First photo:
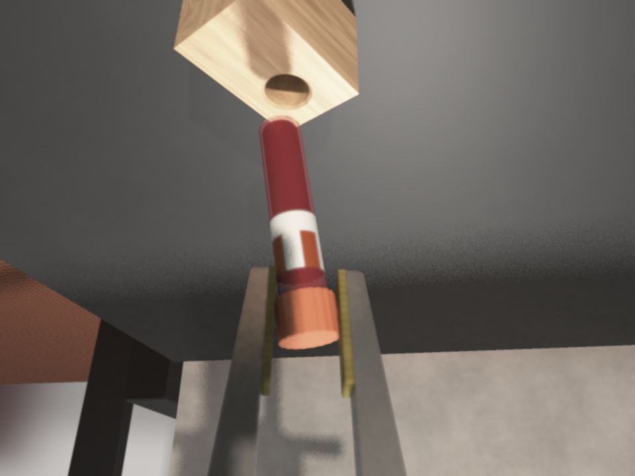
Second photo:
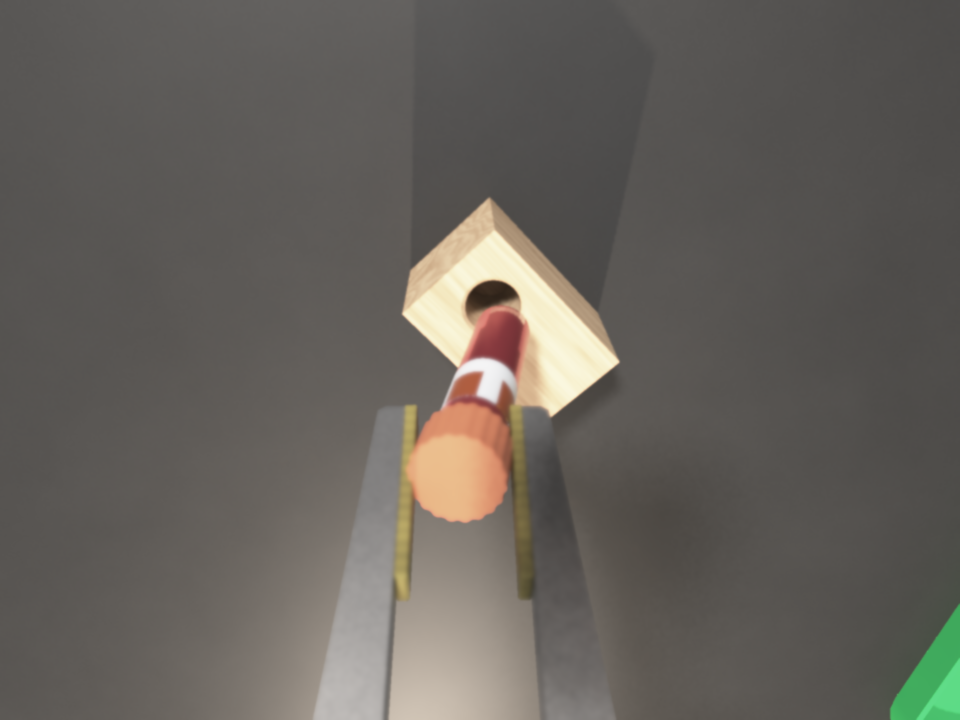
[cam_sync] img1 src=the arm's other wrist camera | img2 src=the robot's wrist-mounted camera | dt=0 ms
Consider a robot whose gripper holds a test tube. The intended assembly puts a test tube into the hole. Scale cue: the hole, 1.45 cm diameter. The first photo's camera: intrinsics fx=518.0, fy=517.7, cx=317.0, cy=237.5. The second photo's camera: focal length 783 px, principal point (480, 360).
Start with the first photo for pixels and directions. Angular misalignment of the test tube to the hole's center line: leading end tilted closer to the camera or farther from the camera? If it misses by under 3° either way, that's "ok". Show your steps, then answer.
If it were straight, the test tube would be seen about 51° from end-on
It's seen about 52° from end-on
Its rear end leans 52 - 51 = 1° farther from the camera, so its leading end points closer to the camera
Answer: ok
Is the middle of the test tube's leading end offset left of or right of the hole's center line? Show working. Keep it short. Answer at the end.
Leading end at (279, 127), hole at (286, 92)
Gap along the axis ≈ 14.4 mm
Pushed straight in, it lands at (281, 92)
Its miss has a component of 5.5 px left
Scale that way ≈ 3.13 px/mm
Offset = 5.5 / 3.13 = 1.8 mm
Answer: Left
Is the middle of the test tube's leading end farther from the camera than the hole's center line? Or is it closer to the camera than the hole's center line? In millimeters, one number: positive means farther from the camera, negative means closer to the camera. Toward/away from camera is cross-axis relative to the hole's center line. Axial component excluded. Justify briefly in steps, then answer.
The first photo: leading end at (279, 127), hole at (286, 92)
The second photo: leading end at (503, 330), hole at (493, 308)
Let g be the gap along the axis, d the offset away from the first photo's camera, and s the offset to the right in the first photo
s ≈ -1.8 mm
In the first photo it looks 10.5 mm out along the axis: 0.73 g + 0.68 d = 10.5
In the second photo it looks 5.4 mm out along the axis: 0.36 g - 0.93 d - 0.12 s = 5.4
Solving: g = 14.4 mm, d = 0.0 mm
Answer: 0.0
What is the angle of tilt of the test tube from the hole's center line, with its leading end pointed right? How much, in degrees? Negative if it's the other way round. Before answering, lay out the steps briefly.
Leading end at (279, 127)
50 mm back along its center line: (301, 278)
If it were straight, that would be at (271, 277)
The difference has a component of 30.1 px right
At about 3.78 px/mm, that's 30.1 / 3.78 = 8.0 mm
Its rear end leans asin(8.0 / 50) = 9° that way, so its leading end points left
Answer: -9
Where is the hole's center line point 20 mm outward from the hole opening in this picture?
(284, 142)
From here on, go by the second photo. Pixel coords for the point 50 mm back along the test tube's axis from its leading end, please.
(472, 429)
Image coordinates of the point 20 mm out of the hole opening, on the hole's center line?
(496, 338)
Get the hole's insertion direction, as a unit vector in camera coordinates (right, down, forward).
[-0.02, -0.41, 0.91]
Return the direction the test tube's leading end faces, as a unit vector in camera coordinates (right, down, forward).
[0.14, -0.39, 0.91]
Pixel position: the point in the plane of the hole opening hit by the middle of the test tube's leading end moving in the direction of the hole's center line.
(500, 308)
